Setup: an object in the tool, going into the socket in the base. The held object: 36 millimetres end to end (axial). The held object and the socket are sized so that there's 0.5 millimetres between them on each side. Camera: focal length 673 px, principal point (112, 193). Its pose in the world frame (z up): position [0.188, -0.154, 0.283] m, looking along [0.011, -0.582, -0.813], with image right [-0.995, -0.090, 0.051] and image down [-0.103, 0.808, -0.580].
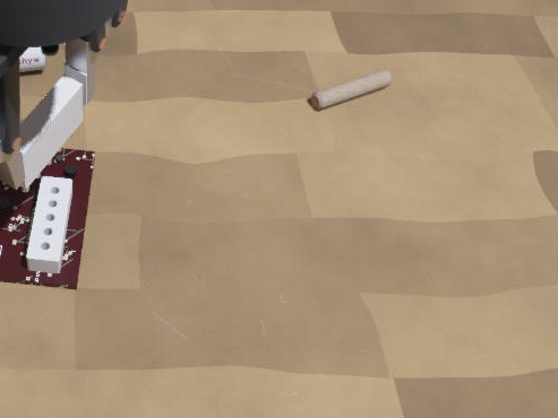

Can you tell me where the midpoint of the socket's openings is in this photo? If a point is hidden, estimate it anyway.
(50, 216)
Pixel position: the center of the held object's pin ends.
(47, 162)
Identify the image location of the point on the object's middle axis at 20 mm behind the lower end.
(45, 136)
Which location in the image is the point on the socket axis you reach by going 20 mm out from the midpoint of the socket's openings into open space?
(49, 192)
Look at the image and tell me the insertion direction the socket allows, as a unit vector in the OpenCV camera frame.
[-0.05, 0.58, 0.81]
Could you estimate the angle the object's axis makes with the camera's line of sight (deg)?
30.9
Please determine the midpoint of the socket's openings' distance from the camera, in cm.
32.2 cm
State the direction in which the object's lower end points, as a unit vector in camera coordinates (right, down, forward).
[-0.04, 0.47, 0.88]
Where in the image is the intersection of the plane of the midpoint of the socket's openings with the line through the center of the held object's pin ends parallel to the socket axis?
(50, 212)
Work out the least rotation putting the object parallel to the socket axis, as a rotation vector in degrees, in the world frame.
[7, 0, 0]
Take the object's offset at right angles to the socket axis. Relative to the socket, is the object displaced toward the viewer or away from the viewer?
Away from the viewer
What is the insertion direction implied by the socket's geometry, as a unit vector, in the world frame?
[0.00, 0.00, -1.00]
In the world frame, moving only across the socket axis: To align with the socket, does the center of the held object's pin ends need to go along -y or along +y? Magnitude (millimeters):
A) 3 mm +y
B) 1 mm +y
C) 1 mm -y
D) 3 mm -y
A
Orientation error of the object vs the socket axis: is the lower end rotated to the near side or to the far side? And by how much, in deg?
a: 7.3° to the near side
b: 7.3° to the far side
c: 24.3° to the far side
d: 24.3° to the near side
b
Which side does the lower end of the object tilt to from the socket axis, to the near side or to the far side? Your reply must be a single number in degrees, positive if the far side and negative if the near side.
+7.3
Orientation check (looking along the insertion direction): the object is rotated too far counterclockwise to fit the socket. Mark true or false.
False
